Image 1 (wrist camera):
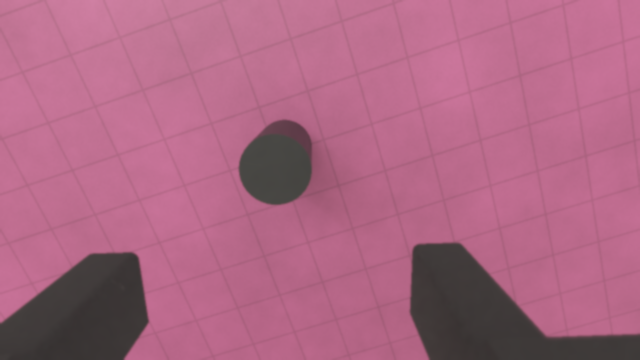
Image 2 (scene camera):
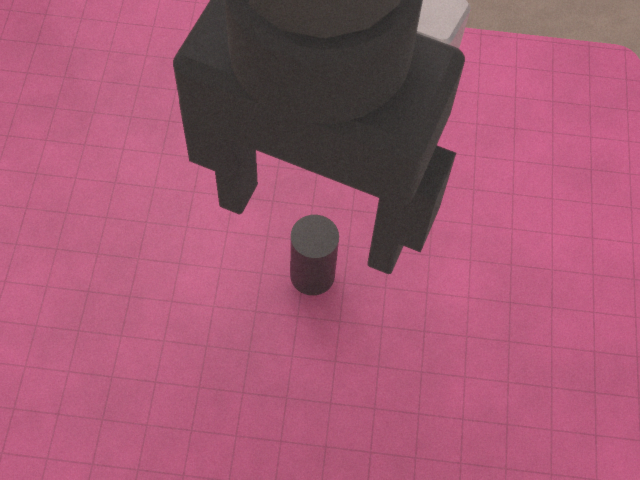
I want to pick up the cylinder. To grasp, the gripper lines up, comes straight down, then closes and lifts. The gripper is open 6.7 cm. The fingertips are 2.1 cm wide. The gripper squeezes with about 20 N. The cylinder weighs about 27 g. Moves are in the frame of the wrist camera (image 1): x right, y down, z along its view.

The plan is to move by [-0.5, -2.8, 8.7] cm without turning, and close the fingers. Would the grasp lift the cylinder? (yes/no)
yes
